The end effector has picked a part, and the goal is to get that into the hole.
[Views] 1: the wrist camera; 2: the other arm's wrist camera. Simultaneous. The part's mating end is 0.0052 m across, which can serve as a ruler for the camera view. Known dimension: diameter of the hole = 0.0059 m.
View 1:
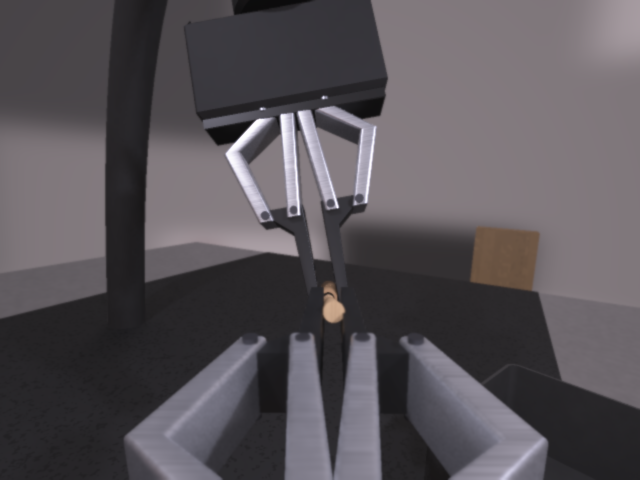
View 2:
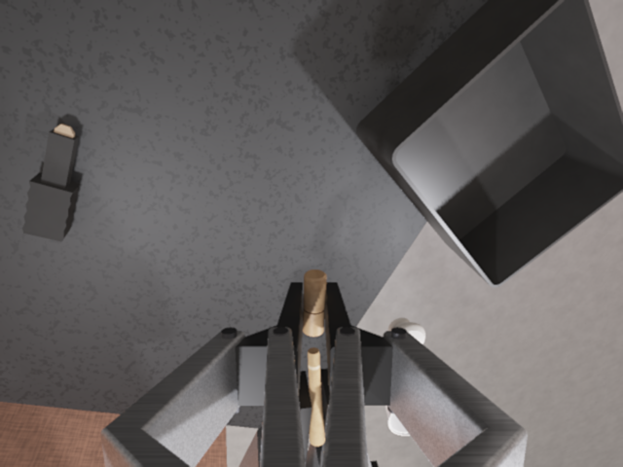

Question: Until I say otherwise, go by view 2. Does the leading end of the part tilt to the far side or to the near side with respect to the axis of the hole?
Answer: Far side

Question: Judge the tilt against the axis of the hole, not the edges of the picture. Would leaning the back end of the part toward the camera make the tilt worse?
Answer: Yes

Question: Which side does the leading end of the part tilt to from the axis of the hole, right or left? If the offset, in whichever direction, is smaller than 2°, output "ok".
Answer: Left

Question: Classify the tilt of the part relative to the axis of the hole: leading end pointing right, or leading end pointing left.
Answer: Left

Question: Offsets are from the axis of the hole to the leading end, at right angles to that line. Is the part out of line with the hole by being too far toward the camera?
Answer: Yes

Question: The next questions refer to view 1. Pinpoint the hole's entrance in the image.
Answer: [328, 298]

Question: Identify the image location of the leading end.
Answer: [328, 300]

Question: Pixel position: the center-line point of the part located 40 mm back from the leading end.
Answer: [332, 309]

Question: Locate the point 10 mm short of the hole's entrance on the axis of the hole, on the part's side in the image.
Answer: [327, 302]

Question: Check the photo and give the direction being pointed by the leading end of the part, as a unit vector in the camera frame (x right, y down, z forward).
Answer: [-0.02, 0.07, 1.00]

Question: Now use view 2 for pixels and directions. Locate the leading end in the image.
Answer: [313, 350]

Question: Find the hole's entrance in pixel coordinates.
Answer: [313, 329]

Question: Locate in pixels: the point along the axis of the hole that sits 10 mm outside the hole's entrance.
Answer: [312, 348]

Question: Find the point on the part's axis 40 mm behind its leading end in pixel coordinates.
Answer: [316, 424]

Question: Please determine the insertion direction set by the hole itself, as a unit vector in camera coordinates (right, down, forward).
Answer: [0.03, -0.92, -0.40]

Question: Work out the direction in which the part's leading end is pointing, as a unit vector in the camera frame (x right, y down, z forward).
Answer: [-0.04, -0.96, -0.29]

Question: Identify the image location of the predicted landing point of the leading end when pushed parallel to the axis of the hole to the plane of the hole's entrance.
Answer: [314, 331]

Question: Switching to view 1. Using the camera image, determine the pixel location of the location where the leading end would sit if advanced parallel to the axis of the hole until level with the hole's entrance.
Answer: [328, 295]

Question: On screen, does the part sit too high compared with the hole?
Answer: Yes

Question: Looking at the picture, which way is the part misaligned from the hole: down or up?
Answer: Up
